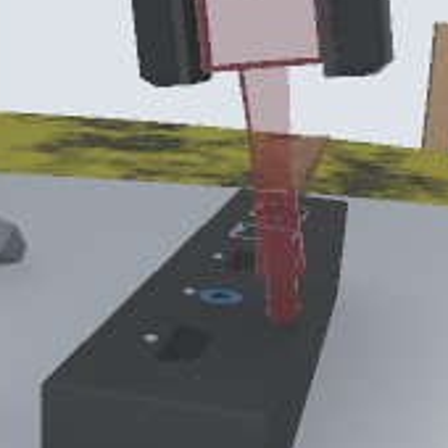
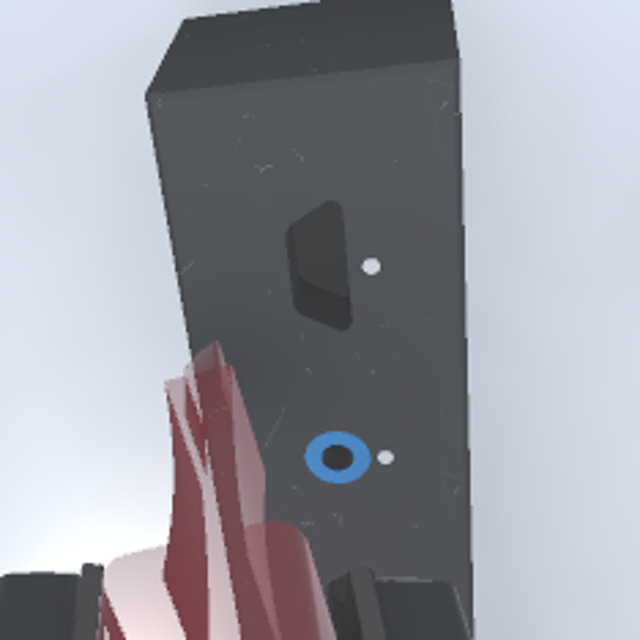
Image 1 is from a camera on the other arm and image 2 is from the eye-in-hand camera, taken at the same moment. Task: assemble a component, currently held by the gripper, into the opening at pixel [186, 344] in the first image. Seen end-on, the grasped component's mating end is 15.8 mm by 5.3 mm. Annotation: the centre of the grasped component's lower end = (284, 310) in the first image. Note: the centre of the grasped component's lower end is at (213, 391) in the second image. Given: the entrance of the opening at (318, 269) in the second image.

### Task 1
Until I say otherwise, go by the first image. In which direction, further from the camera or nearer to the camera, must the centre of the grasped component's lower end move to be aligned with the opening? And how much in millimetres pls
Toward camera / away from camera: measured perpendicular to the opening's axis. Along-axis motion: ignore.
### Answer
nearer, 12.0 mm
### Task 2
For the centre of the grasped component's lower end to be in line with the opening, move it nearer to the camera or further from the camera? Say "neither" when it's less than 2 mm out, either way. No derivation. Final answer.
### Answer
nearer
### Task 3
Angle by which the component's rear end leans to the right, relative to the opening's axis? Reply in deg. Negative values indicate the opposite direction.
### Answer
-9
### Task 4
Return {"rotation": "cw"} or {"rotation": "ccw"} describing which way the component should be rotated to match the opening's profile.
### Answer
{"rotation": "cw"}
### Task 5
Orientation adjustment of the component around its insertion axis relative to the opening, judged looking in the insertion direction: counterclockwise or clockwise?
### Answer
clockwise
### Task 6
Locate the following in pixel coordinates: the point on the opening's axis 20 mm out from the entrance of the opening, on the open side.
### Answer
(194, 230)
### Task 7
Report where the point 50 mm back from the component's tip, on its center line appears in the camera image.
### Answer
(261, 29)
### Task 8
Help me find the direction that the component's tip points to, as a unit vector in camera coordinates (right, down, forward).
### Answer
[0.10, 0.93, 0.34]
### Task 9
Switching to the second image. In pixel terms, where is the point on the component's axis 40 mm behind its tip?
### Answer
(226, 602)
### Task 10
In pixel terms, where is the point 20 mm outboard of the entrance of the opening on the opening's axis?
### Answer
(308, 356)
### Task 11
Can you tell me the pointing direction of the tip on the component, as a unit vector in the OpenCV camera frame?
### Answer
[0.03, -0.53, 0.85]
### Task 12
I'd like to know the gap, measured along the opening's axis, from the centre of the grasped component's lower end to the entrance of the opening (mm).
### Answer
3.7 mm
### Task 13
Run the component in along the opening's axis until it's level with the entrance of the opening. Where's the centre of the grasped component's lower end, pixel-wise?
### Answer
(217, 375)
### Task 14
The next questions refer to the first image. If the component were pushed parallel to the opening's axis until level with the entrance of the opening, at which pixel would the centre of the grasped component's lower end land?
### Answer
(282, 329)
